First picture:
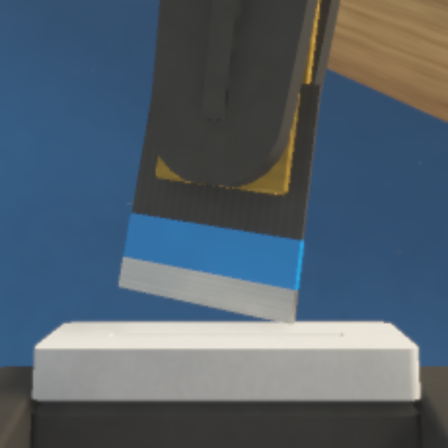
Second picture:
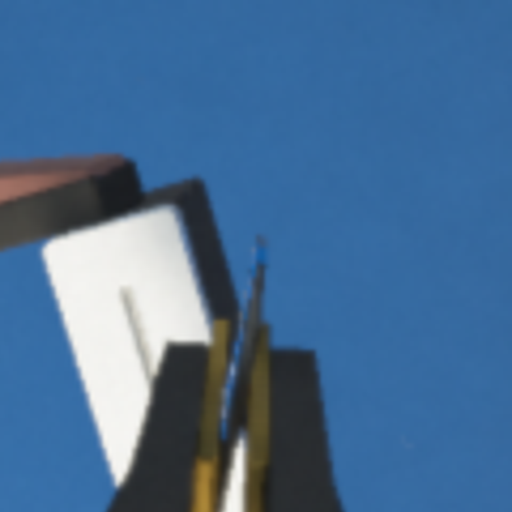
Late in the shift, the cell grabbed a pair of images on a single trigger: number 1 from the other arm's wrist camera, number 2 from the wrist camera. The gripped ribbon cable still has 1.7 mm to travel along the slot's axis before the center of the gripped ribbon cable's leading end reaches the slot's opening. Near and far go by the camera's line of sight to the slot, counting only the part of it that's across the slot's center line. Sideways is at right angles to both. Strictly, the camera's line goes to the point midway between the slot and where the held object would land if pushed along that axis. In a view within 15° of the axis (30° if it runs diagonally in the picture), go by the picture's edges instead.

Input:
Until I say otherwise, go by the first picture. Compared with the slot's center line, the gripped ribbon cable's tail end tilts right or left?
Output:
right
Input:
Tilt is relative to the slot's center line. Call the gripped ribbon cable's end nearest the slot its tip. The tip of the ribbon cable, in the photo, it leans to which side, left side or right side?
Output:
left
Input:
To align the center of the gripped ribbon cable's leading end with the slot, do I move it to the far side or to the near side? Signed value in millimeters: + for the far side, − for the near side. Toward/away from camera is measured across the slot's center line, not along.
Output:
-12
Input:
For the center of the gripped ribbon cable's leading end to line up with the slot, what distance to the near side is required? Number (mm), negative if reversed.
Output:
12
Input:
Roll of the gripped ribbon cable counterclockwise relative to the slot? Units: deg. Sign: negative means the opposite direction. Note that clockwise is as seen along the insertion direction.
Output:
-27
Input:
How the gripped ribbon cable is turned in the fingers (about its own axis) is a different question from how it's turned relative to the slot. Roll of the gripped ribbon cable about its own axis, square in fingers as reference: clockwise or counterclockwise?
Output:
clockwise
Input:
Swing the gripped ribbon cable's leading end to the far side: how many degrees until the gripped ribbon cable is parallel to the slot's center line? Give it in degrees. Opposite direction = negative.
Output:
1
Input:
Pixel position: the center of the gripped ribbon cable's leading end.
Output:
(201, 304)
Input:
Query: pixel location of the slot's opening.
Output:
(226, 334)
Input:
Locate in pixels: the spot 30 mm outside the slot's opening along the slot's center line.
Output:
(227, 76)
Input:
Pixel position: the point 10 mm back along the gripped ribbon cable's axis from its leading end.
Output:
(212, 226)
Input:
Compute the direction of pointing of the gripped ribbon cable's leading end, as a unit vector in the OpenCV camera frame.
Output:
[-0.14, 0.97, -0.21]
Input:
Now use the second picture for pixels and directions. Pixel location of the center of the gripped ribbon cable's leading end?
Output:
(241, 342)
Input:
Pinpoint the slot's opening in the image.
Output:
(156, 391)
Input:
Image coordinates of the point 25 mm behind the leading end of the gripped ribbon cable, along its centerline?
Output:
(235, 430)
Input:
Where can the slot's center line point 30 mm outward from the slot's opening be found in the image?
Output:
(114, 468)
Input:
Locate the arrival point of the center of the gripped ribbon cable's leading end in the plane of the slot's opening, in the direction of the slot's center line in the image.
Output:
(242, 339)
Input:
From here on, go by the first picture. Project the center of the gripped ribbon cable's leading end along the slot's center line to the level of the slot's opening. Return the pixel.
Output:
(201, 317)
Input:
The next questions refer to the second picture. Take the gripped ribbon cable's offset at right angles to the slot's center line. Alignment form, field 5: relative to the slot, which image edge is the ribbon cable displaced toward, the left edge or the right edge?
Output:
Right edge
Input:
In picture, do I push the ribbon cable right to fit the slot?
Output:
No
